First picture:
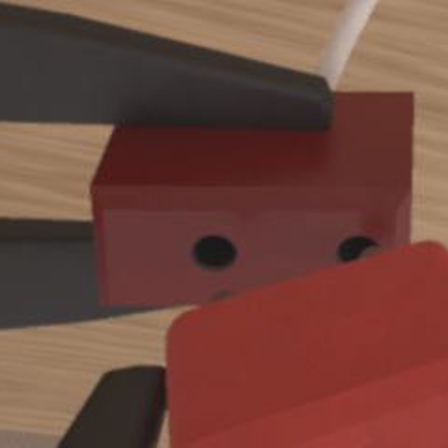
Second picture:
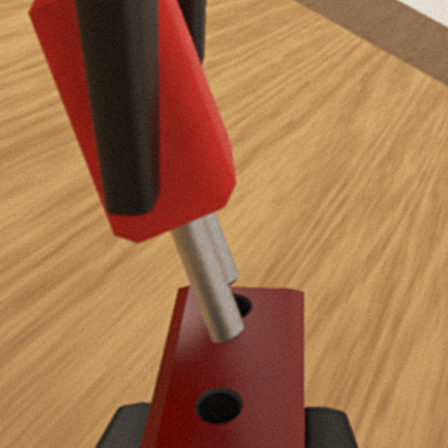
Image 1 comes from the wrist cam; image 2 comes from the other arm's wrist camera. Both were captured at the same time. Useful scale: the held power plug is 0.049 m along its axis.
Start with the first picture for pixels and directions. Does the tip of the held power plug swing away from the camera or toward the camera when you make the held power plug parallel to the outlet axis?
toward

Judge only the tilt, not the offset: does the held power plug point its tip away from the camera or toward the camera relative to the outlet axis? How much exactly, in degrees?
away, 25°

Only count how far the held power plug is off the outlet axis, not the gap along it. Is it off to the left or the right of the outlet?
right

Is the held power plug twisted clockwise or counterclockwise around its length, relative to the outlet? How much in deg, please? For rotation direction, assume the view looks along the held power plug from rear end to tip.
counterclockwise, 9°

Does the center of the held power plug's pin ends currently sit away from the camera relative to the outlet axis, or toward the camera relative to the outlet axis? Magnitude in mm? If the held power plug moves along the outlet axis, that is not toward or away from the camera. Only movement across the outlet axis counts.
toward, 0.4 mm

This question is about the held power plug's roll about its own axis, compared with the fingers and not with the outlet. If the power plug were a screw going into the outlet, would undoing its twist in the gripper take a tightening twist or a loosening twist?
It would take a tightening twist of 12 degrees.

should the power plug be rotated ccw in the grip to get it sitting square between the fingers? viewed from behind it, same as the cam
no

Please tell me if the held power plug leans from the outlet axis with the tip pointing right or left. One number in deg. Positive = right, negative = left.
-10

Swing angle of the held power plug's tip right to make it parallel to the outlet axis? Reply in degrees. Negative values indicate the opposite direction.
+10

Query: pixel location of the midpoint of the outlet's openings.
(286, 253)

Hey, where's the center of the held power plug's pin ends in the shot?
(300, 283)

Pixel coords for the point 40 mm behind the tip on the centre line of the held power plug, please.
(355, 437)

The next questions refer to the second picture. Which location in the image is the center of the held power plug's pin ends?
(227, 307)

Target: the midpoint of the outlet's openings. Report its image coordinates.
(226, 351)

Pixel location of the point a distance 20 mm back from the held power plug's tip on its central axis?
(176, 173)

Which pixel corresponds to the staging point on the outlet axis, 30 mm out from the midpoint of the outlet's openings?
(232, 154)

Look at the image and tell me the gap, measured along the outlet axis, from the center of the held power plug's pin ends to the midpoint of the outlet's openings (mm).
5.4 mm

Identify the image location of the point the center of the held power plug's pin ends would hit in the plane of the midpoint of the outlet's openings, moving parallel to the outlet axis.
(226, 340)

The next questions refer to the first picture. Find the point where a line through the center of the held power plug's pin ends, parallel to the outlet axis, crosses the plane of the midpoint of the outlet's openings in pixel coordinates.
(304, 253)

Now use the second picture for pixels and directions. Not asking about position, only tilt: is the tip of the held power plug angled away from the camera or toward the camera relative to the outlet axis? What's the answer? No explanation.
toward

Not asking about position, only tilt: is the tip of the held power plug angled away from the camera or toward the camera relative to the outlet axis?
toward
